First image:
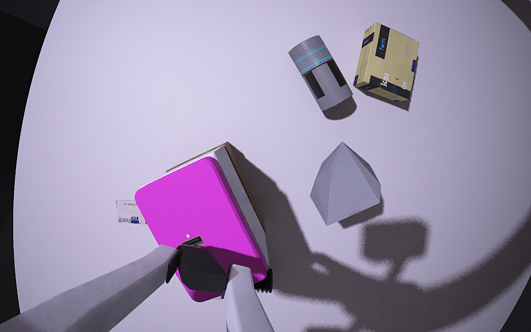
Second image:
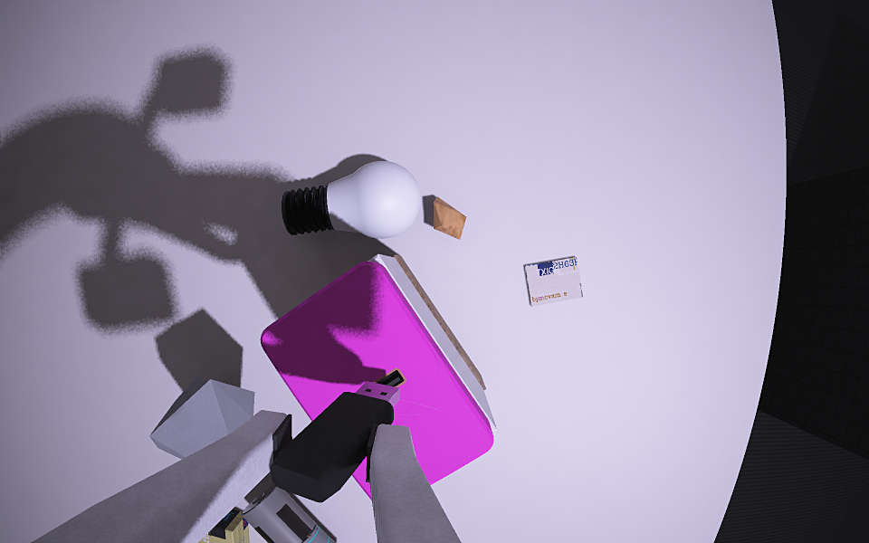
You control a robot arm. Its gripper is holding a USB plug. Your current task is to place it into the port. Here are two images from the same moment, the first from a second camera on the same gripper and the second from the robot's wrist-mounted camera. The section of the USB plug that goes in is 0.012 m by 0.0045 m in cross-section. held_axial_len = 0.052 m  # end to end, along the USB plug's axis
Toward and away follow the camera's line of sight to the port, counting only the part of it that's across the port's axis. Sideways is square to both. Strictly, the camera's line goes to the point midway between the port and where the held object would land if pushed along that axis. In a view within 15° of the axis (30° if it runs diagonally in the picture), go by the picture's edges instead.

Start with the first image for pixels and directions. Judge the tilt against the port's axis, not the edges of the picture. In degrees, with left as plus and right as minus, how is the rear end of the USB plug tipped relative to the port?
-12°

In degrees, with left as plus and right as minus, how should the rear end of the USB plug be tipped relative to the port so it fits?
+12°

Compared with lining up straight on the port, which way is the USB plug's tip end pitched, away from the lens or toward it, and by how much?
Away from the lens, 18°

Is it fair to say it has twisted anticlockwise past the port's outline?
No
